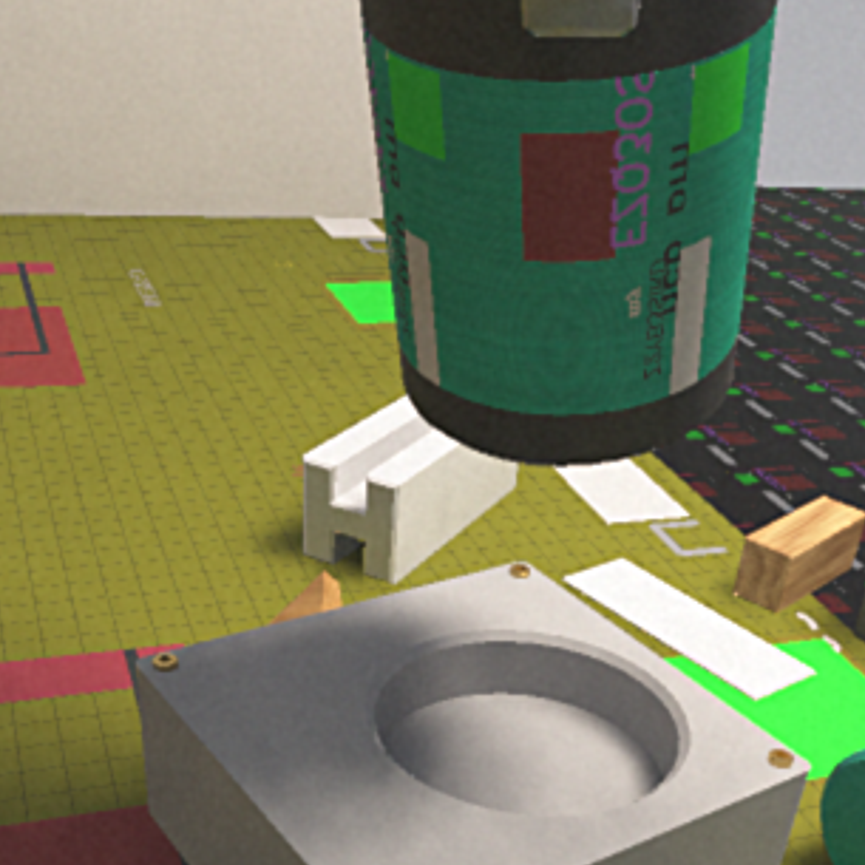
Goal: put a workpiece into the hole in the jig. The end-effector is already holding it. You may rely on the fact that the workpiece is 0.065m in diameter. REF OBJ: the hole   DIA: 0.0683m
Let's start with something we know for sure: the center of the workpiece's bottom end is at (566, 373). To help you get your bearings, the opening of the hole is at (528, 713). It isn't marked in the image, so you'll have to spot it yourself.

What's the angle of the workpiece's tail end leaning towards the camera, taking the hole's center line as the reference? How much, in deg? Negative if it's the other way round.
14

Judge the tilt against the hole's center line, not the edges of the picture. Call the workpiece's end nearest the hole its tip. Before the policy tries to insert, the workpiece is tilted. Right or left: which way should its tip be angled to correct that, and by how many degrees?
Left, 7 degrees

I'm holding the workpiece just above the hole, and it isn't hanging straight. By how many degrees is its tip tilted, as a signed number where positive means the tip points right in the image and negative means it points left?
7°

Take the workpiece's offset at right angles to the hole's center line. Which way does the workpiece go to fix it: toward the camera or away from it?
Toward the camera, 16 mm.

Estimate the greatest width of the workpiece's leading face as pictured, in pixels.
307 px

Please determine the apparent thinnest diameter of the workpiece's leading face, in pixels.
174 px

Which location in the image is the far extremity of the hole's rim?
(538, 636)

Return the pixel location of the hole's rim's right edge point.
(681, 733)

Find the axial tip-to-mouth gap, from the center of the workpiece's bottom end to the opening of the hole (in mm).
71 mm

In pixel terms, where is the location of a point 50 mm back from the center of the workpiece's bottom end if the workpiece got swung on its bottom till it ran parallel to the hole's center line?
(604, 88)

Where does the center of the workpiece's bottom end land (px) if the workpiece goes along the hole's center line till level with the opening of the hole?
(526, 674)
